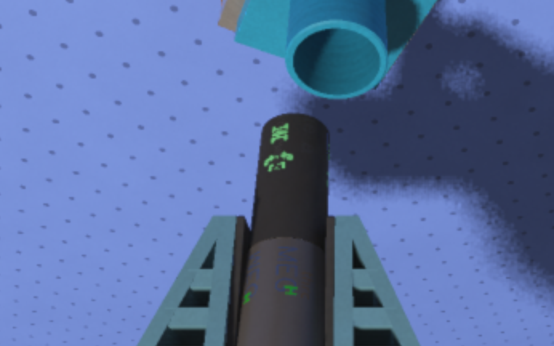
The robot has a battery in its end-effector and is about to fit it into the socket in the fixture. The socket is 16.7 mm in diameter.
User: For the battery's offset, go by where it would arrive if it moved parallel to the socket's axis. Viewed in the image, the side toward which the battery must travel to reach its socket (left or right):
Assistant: Right
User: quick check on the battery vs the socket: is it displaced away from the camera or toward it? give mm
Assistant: away from the camera, 17.2 mm
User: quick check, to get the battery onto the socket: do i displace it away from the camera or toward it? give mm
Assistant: toward the camera, 17.2 mm
